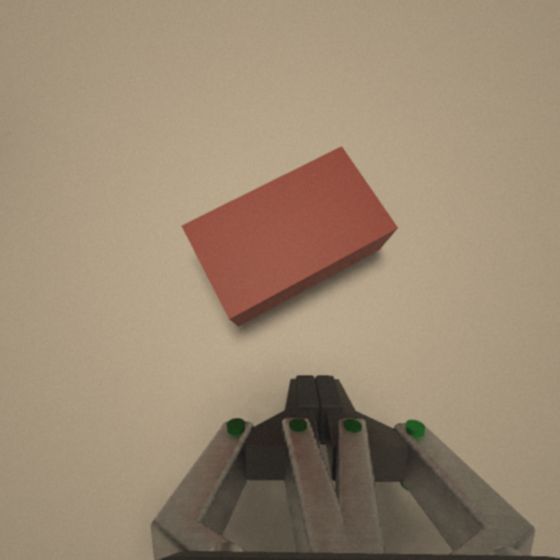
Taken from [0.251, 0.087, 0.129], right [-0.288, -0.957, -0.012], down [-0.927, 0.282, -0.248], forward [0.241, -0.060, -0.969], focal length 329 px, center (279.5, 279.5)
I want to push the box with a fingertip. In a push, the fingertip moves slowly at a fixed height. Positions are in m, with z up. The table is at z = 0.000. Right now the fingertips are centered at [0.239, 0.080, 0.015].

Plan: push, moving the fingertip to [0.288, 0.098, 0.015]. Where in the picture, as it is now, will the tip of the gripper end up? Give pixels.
[225, 270]

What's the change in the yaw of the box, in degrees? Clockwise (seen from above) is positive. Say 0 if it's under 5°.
30

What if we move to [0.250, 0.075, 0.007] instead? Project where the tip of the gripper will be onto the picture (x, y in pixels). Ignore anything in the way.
[315, 355]

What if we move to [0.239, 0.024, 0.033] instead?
[507, 337]
